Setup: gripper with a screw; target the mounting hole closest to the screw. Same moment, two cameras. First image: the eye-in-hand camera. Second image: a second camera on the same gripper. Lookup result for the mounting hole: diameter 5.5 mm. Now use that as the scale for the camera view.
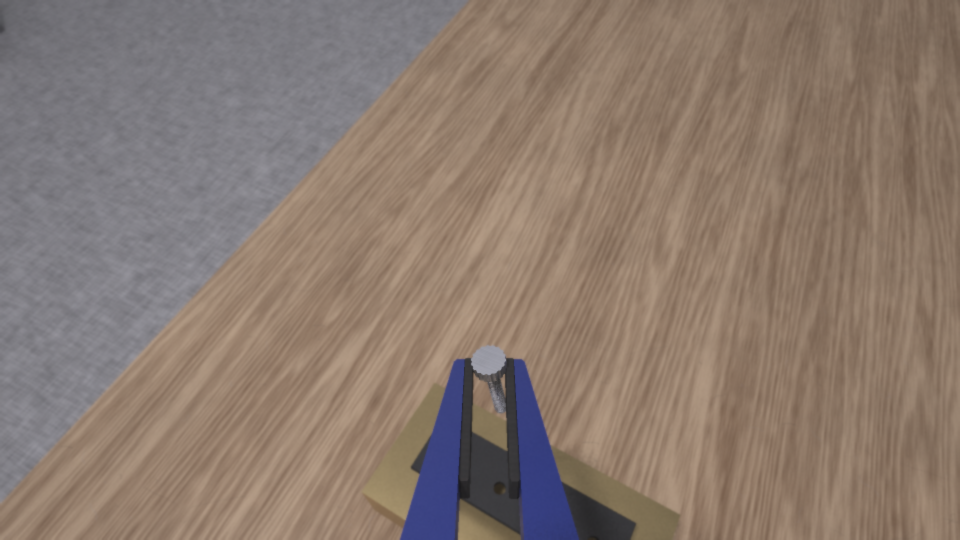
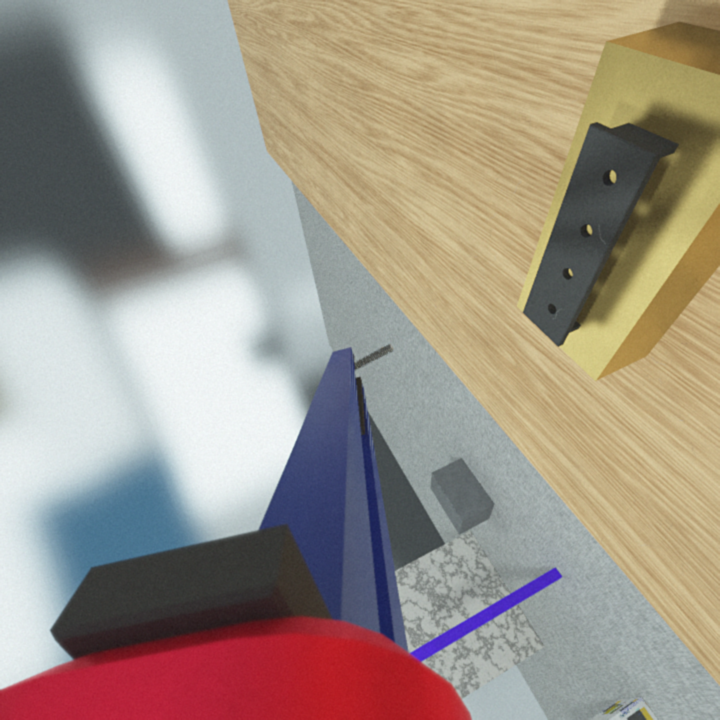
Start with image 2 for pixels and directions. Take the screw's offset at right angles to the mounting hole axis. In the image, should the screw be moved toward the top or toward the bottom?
Top
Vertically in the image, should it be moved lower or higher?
Higher
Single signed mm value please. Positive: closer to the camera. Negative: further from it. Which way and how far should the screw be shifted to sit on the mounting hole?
0.7
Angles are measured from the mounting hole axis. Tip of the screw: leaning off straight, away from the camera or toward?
Toward
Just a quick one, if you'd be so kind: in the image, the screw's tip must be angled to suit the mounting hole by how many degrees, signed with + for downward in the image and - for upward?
+5°
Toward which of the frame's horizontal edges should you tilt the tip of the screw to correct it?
Toward the bottom edge
